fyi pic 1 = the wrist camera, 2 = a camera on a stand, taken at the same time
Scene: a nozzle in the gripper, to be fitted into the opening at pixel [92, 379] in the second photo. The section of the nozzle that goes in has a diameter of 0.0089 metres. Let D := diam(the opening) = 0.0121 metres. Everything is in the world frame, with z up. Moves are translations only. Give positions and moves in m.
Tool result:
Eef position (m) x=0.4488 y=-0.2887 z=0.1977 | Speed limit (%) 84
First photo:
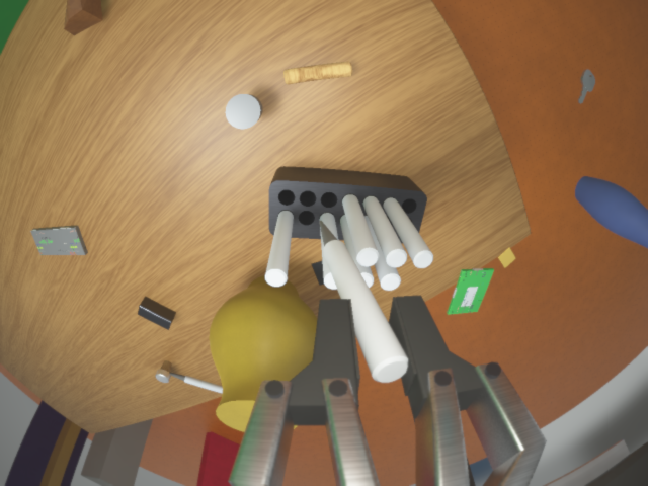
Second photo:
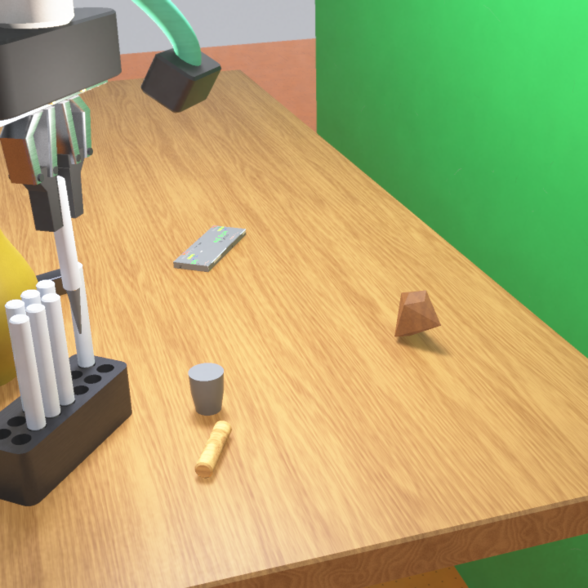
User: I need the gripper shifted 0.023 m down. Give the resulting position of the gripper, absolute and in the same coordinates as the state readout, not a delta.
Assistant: x=0.4488 y=-0.2887 z=0.1747
